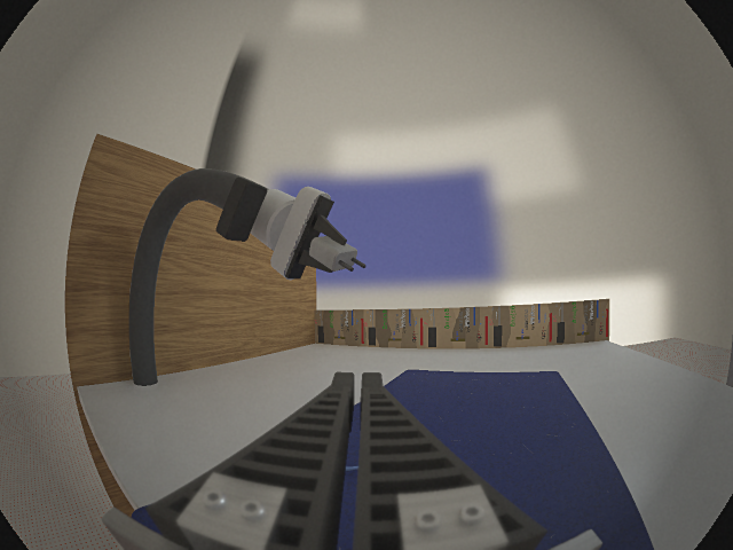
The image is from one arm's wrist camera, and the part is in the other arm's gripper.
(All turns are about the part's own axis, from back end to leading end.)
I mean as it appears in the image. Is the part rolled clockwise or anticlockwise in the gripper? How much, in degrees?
anticlockwise, 16.4°
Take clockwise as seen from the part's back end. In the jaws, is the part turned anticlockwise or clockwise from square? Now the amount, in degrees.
clockwise, 16.4°
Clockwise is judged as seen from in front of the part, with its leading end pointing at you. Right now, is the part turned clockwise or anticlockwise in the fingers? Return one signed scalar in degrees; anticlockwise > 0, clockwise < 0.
16.4
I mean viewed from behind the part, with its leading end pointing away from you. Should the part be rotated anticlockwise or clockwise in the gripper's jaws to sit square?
anticlockwise
